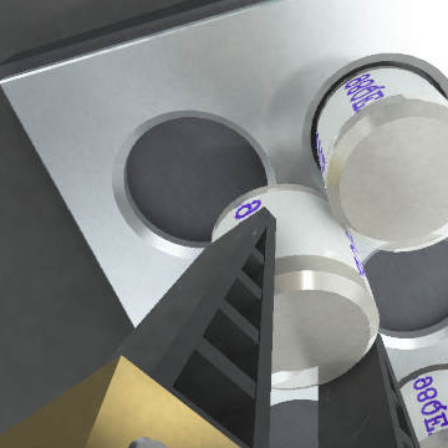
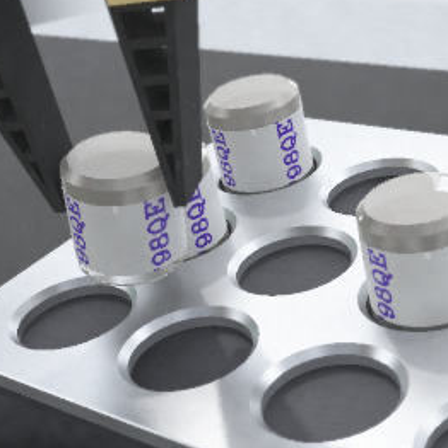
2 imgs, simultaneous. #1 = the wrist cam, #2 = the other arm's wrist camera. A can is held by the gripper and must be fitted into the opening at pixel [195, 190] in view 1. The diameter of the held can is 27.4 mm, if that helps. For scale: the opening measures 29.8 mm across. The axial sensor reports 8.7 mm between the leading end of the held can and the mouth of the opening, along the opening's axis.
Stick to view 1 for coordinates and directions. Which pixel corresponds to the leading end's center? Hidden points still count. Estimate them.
[279, 237]

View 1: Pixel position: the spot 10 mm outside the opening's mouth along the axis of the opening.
[189, 211]

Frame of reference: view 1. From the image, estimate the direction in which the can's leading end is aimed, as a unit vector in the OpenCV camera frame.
[-0.17, -0.62, 0.77]

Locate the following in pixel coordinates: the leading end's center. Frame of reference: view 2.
[133, 259]

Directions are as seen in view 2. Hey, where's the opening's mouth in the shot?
[72, 310]

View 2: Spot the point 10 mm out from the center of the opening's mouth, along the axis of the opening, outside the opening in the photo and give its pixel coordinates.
[59, 277]

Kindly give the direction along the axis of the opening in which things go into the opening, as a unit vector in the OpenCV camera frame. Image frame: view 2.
[0.19, 0.80, 0.57]

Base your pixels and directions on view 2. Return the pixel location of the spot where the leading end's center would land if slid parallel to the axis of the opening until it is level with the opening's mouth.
[142, 289]

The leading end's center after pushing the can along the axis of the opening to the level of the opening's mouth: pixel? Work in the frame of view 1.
[279, 217]

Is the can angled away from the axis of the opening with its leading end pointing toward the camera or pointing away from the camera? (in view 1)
Toward

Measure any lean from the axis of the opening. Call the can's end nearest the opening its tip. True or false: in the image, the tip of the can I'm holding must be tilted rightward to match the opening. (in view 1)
True

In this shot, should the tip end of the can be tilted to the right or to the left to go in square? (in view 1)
It should be tilted to the right.

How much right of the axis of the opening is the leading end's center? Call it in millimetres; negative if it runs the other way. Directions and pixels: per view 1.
18.0

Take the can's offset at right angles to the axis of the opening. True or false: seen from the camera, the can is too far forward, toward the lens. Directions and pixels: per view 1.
False

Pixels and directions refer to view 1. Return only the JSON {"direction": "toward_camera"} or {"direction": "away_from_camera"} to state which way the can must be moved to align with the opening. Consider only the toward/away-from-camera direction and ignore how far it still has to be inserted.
{"direction": "toward_camera"}

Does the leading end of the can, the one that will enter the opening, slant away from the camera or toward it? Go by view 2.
away
